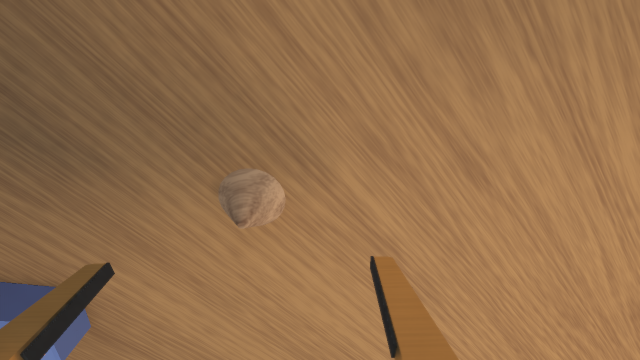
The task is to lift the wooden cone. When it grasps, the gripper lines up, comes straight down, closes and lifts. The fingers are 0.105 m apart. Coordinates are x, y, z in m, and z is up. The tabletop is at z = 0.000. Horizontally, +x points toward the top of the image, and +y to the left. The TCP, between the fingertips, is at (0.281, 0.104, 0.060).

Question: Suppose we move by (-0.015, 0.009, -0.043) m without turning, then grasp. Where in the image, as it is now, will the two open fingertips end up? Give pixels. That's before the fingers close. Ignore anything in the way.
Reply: (155, 232) and (338, 228)

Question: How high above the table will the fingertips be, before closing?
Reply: 0.017 m

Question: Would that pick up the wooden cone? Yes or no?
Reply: No
